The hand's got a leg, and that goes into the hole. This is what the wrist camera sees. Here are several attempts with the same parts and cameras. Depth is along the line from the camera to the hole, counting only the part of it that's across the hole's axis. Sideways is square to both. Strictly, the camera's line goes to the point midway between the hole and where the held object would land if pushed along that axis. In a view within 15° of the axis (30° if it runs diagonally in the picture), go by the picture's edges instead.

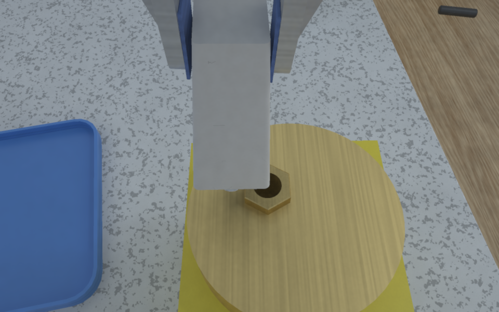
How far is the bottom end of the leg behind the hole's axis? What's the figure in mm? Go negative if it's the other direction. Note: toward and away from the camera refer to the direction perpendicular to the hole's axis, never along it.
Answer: 1.4

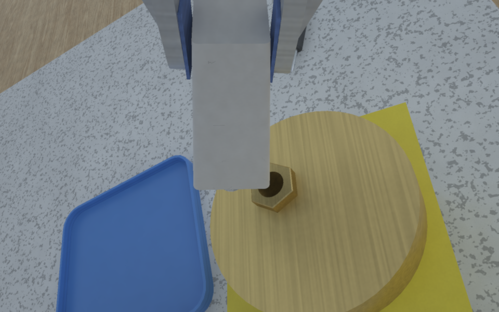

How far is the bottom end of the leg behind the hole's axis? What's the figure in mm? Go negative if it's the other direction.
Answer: 7.8

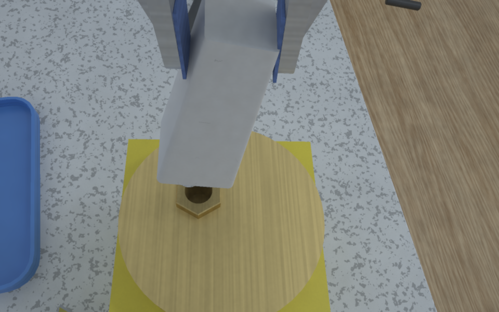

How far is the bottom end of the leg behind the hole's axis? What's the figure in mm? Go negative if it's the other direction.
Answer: 2.7

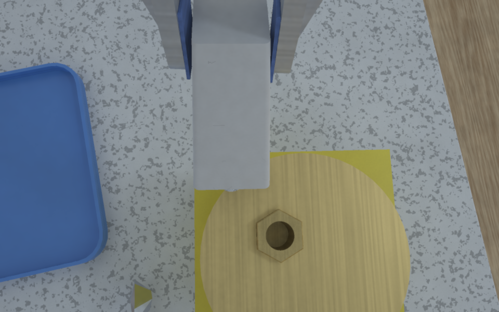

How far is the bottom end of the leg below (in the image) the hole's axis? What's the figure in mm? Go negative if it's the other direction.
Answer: -21.6

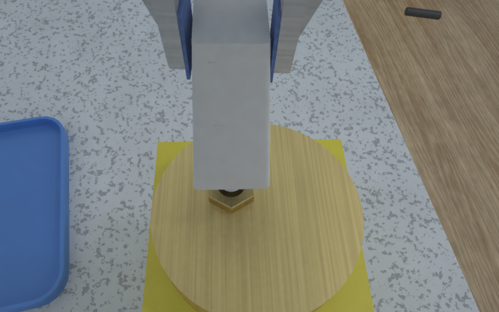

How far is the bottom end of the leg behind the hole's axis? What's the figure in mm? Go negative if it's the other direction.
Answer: 0.0

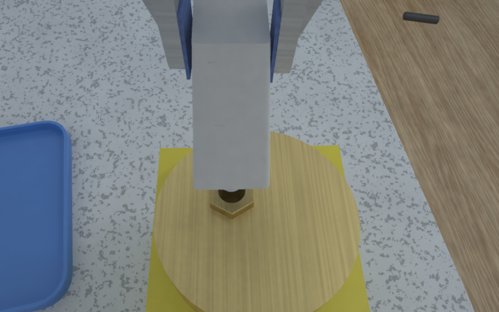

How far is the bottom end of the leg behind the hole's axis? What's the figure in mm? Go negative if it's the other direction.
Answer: 0.0

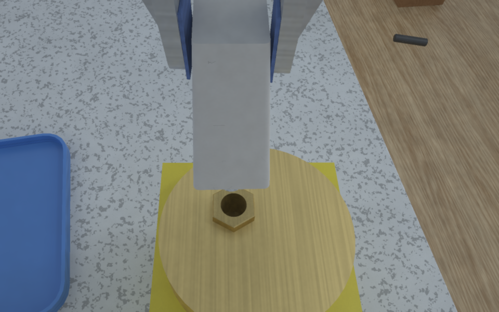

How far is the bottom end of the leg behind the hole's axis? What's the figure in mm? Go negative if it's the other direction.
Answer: 1.3

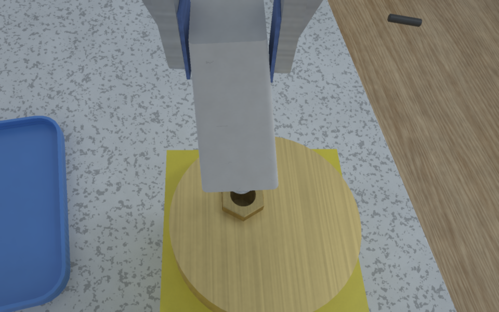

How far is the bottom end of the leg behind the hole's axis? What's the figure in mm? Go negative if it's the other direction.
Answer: -3.4
